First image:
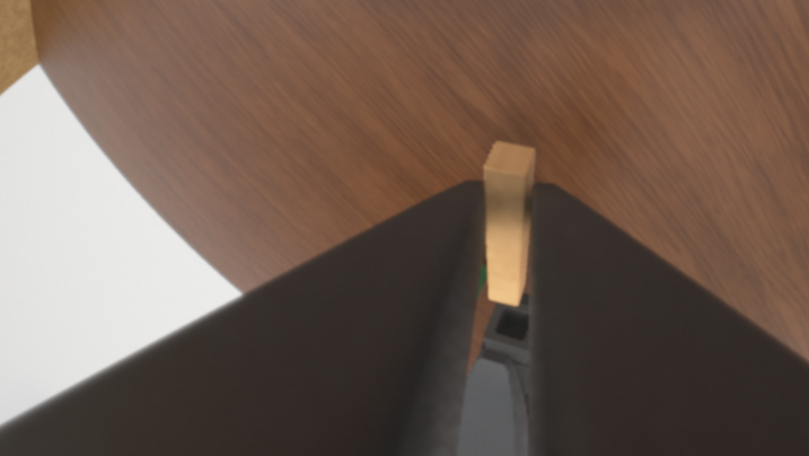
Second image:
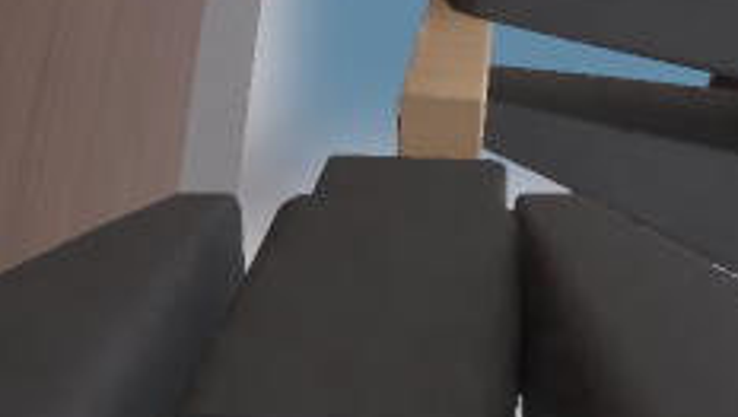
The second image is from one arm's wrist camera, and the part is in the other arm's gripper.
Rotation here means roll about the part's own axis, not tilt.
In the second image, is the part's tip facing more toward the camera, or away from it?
Toward

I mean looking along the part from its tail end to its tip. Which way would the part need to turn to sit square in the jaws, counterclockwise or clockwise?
Counterclockwise
